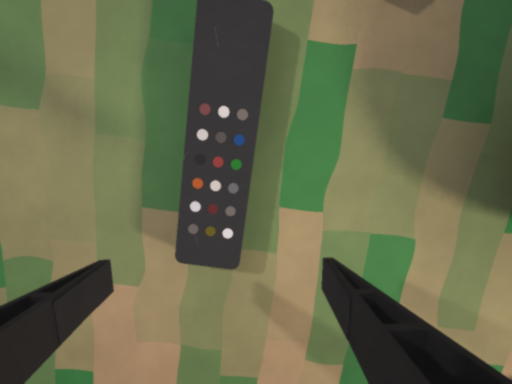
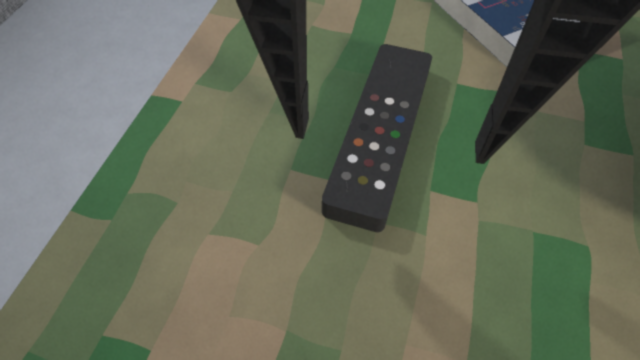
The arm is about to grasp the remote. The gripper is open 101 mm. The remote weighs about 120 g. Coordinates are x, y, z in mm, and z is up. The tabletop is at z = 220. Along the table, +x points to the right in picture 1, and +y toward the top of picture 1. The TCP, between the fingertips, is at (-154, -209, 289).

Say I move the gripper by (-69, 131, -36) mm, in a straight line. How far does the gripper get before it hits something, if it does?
All the way

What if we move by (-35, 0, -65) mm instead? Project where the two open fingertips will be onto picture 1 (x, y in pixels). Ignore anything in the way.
(116, 231) and (250, 230)

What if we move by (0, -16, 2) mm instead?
(113, 308) and (321, 305)

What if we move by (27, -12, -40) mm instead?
(191, 260) and (344, 258)

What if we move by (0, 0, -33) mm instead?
(144, 247) and (306, 246)
